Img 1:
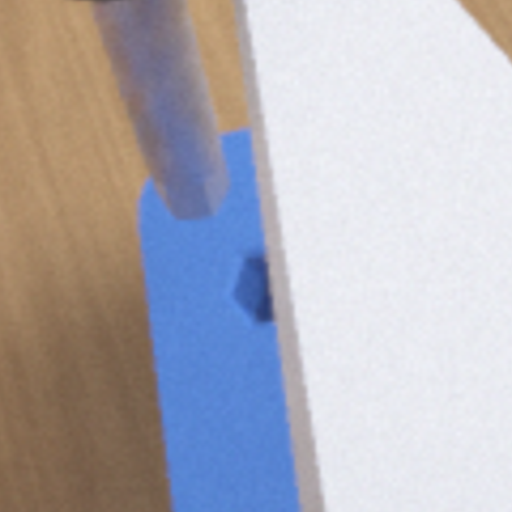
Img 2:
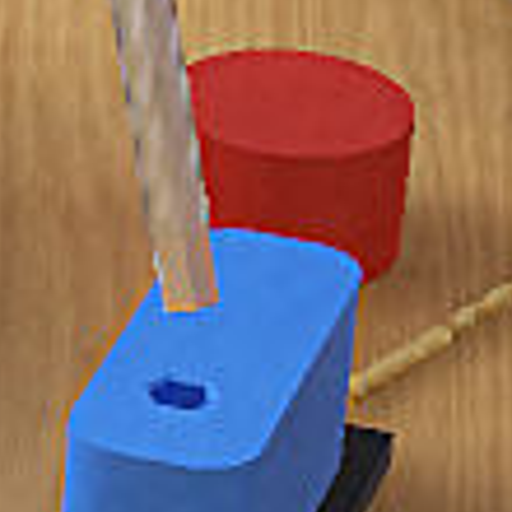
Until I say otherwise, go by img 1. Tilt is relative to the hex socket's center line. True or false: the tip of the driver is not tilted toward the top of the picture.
True

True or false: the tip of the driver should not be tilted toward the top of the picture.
False

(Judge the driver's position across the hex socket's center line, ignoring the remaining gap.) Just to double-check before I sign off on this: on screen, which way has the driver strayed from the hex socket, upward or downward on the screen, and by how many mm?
Upward, 5.7 mm

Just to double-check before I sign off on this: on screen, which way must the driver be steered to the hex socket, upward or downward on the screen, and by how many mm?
Downward, 5.7 mm

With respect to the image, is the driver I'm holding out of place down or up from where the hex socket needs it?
up

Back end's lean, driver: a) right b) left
a

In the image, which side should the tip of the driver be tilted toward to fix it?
Right

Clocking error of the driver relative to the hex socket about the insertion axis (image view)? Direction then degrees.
CW 5 deg

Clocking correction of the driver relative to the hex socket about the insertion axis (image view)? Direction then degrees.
CCW 5 deg

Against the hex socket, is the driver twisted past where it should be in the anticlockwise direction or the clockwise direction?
clockwise

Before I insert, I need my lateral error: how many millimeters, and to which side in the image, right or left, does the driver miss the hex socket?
2.4 mm, left

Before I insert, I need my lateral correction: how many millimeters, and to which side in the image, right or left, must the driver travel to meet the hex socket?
2.4 mm, right

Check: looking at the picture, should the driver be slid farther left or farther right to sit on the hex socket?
Farther right
